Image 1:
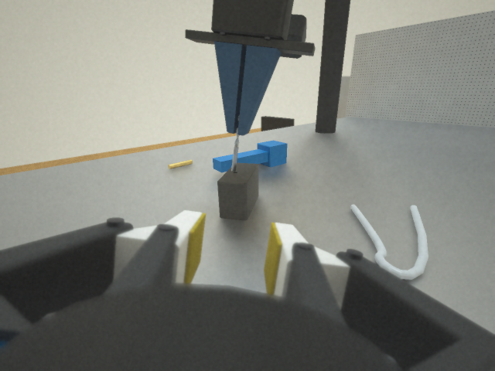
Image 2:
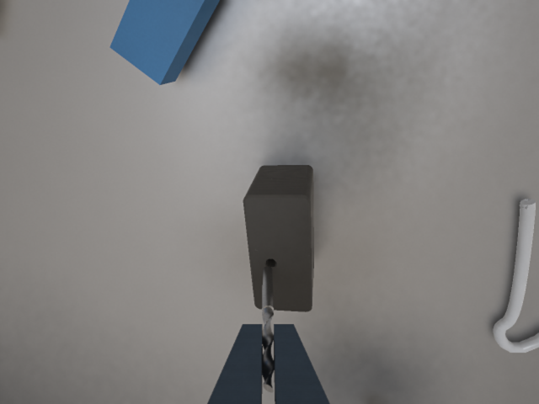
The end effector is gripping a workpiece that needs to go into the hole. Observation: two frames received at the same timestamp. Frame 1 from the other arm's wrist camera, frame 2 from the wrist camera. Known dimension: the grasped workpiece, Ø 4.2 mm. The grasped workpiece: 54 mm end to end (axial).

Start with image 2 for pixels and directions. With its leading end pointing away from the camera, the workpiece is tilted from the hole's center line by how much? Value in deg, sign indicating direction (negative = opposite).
3
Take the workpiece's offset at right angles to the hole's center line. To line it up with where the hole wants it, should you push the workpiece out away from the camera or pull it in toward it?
Pull in
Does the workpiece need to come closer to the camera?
Yes.
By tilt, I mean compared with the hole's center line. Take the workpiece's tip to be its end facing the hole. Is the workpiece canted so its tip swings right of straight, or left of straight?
Left
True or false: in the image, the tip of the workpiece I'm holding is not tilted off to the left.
False
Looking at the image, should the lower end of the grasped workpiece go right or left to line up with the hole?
Right
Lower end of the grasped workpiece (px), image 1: x=233, y=171
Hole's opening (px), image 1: x=235, y=172
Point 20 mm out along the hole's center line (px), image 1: x=234, y=151
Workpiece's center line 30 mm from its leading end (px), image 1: x=237, y=140
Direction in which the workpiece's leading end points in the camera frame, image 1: [-0.14, 0.91, 0.39]
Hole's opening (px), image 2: x=270, y=263
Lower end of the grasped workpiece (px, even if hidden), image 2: x=267, y=269
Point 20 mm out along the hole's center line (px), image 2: x=263, y=295
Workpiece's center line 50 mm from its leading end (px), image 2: x=268, y=374
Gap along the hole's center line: 1.8 mm
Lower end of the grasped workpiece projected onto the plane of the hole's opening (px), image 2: x=268, y=267
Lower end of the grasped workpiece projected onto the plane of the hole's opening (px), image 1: x=233, y=172
